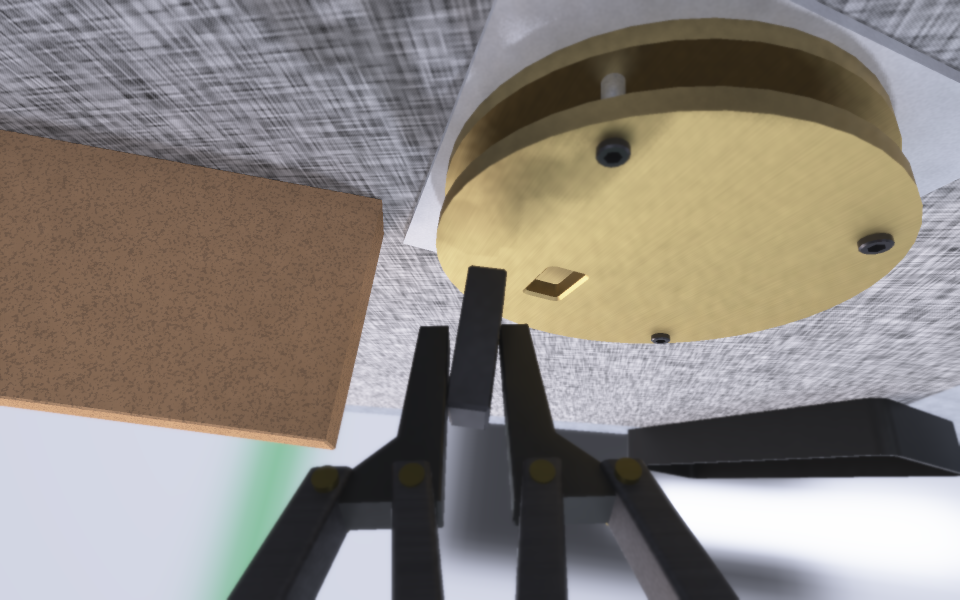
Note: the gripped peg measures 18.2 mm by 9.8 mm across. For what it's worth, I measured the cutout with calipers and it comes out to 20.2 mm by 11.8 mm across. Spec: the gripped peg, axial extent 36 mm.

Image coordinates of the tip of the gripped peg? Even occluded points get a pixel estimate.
(487, 283)
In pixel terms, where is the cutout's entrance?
(554, 284)
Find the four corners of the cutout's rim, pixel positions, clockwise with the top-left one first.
(524, 292), (551, 266), (587, 276), (556, 300)
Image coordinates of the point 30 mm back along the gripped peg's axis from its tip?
(471, 392)
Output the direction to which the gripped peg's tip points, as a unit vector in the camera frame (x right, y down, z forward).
[0.13, -0.87, 0.47]
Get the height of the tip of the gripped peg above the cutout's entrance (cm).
1.21 cm
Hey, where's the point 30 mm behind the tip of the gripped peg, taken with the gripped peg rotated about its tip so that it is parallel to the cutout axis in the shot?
(474, 394)
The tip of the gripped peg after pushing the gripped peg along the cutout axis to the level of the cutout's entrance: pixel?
(492, 244)
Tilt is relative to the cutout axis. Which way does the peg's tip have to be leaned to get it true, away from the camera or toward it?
Toward
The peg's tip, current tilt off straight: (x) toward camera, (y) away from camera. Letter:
y
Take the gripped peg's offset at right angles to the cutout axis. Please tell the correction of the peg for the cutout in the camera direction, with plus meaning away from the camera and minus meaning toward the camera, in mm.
+21.9 mm
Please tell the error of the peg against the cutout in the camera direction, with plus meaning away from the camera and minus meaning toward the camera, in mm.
-21.9 mm
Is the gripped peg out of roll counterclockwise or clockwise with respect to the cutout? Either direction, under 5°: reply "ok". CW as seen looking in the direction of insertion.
counterclockwise
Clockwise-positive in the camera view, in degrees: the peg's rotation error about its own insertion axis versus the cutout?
-19°
